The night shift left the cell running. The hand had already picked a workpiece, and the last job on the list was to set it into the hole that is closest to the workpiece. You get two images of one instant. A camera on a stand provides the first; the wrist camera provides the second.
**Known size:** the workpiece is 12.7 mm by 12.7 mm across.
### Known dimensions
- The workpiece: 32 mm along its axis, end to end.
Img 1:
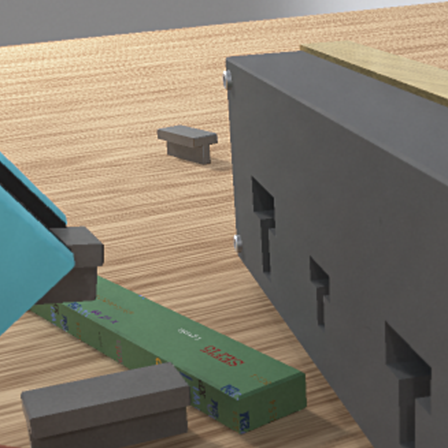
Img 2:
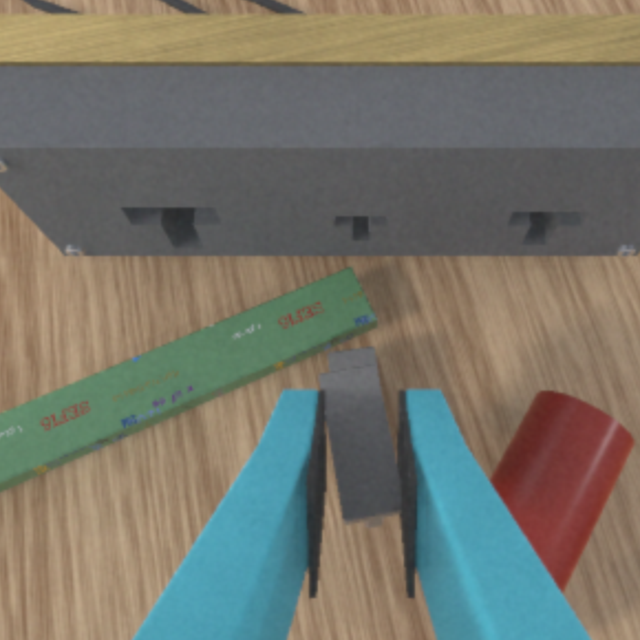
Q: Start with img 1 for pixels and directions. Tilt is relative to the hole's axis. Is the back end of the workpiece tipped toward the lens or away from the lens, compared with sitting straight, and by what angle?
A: Toward the lens, 13°
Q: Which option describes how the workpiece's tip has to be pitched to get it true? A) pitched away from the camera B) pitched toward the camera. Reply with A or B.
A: B
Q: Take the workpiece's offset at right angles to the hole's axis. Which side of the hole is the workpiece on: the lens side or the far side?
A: the lens side
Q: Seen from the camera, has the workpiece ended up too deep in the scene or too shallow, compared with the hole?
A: Too shallow
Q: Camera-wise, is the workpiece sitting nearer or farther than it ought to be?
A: nearer
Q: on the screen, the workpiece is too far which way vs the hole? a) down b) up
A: b
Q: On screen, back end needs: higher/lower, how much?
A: Lower, 3°
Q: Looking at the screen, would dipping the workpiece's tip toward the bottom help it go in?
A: No
